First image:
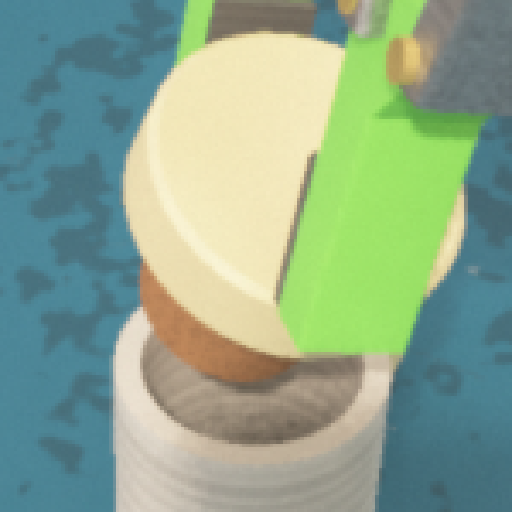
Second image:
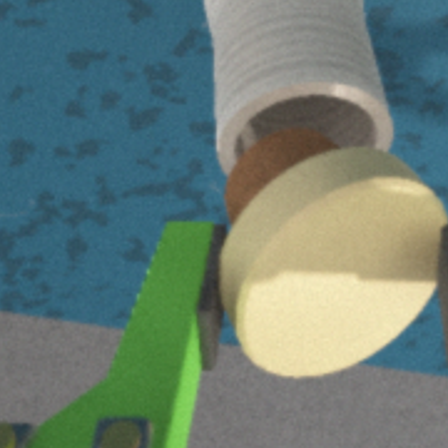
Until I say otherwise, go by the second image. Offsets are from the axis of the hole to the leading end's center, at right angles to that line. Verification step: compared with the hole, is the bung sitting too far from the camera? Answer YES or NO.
YES

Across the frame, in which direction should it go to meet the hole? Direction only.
right

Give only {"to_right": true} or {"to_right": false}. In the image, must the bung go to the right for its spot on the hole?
{"to_right": true}

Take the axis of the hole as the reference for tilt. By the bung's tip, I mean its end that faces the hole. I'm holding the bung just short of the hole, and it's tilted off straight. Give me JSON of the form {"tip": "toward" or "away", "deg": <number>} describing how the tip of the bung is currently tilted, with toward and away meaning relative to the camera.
{"tip": "away", "deg": 13}

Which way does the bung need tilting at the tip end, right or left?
Right

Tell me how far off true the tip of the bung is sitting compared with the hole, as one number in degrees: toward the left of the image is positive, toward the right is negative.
19°
